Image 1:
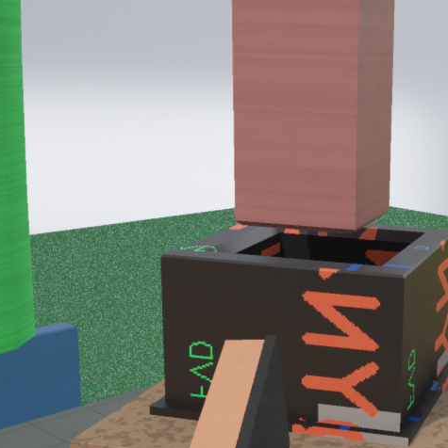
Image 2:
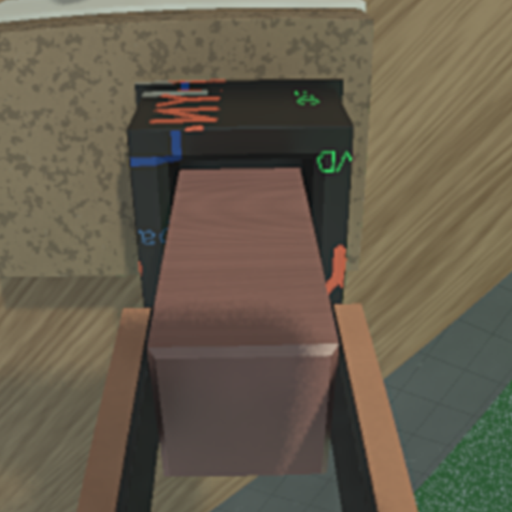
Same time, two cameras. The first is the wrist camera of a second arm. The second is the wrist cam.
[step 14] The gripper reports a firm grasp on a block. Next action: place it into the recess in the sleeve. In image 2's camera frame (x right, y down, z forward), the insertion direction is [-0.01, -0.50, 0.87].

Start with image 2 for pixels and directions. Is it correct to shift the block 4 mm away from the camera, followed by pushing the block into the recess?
Yes. It's already straight, so go ahead.
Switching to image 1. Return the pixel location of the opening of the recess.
(322, 241)
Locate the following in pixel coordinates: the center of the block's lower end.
(315, 220)
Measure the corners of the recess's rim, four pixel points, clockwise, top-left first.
(219, 249), (279, 222), (414, 233), (373, 262)
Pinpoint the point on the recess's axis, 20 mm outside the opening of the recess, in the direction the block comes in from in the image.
(323, 135)
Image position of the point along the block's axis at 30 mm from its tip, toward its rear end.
(316, 52)
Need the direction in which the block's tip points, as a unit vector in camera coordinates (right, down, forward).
[-0.04, 0.97, 0.23]
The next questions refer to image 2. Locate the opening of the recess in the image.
(242, 229)
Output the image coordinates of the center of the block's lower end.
(240, 220)
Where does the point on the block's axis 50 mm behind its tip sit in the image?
(243, 393)
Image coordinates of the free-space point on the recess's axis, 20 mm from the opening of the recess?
(243, 281)
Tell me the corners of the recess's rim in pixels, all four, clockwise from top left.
(166, 165), (315, 162), (310, 288), (175, 291)
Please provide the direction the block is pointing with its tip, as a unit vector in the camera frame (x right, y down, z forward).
[-0.01, -0.50, 0.87]
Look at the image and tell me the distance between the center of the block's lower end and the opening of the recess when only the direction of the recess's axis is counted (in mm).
5 mm
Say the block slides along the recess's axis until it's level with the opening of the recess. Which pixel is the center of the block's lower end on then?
(240, 209)
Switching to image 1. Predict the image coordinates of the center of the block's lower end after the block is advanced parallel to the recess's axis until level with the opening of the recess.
(315, 245)
